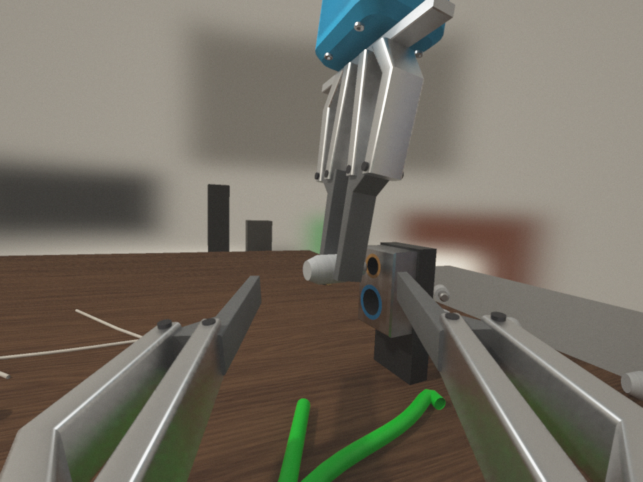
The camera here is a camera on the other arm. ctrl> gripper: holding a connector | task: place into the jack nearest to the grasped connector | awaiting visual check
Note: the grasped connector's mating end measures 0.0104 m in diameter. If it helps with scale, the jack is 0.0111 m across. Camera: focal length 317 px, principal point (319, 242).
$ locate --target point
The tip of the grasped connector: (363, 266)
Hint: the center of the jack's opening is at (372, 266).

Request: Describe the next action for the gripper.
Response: It's lined up and straight, so push it straight in.
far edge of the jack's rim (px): (367, 266)
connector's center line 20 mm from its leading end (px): (334, 268)
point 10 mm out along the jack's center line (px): (359, 266)
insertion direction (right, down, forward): [0.88, -0.02, 0.47]
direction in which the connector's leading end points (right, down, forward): [0.88, -0.02, 0.47]
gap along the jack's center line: 7.1 mm
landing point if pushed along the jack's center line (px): (373, 266)
